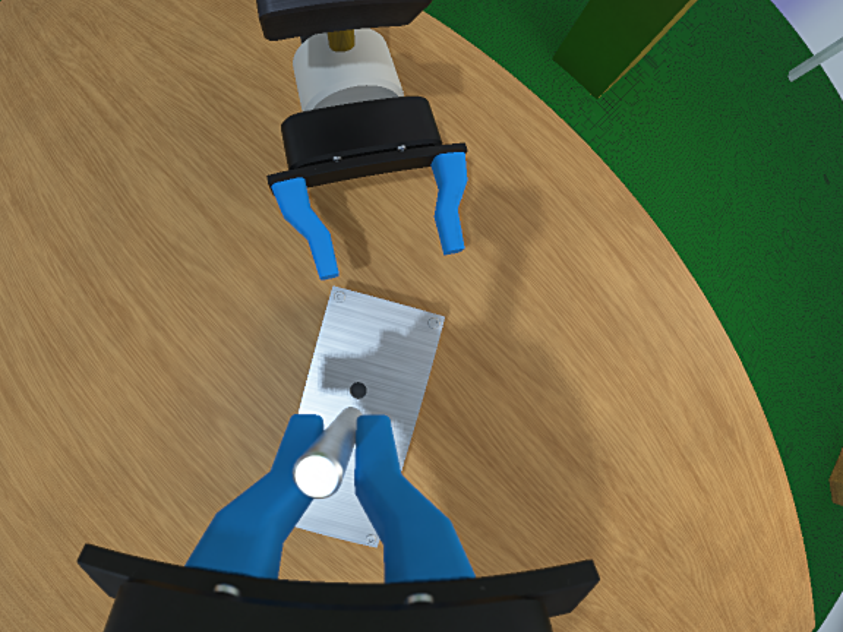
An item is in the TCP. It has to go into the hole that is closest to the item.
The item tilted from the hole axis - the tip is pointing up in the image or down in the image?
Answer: down
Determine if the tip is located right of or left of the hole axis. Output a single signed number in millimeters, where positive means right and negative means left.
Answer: -1
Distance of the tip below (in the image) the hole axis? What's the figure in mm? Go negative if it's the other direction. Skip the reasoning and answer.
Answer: +3
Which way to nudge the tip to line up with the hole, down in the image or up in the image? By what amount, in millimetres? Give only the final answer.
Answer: up, 3 mm
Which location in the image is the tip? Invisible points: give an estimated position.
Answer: (351, 418)
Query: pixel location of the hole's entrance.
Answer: (358, 390)
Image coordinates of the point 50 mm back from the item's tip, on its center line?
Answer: (336, 443)
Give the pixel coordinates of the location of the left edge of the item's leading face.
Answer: (341, 418)
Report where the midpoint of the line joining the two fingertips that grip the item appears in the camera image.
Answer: (340, 429)
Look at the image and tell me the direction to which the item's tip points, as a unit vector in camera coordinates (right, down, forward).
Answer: [0.02, 0.06, 1.00]
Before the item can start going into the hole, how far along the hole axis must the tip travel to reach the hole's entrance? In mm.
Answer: Can't tell exactly from nearly end-on: roughly 59 to 83 mm. A side view would settle it.
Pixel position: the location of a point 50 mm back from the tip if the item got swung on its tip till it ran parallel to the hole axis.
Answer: (343, 452)
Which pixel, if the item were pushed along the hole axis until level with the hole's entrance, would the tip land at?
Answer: (356, 395)
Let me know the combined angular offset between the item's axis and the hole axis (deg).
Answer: 4°
